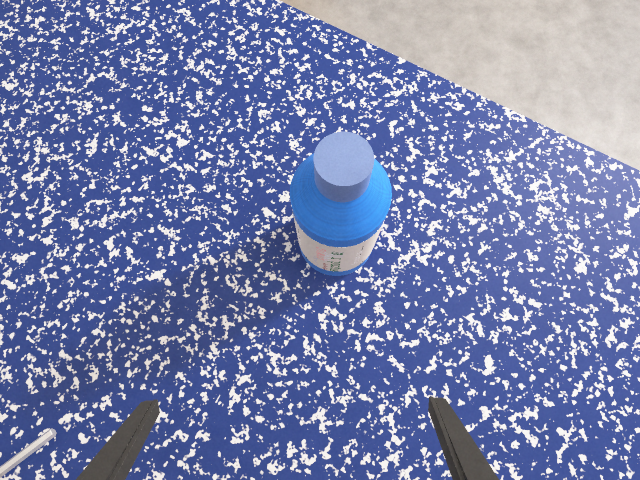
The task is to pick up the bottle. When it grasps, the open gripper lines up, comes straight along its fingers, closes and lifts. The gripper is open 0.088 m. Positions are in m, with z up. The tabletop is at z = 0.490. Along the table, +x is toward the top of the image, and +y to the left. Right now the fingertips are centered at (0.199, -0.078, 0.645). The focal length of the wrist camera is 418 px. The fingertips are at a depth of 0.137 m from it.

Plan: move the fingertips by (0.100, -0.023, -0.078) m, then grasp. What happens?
It's held firmly, and lifts cleanly.

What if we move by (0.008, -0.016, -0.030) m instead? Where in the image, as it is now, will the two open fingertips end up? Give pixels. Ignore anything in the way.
(228, 379) and (448, 376)

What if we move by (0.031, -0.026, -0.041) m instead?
(259, 321) and (459, 319)
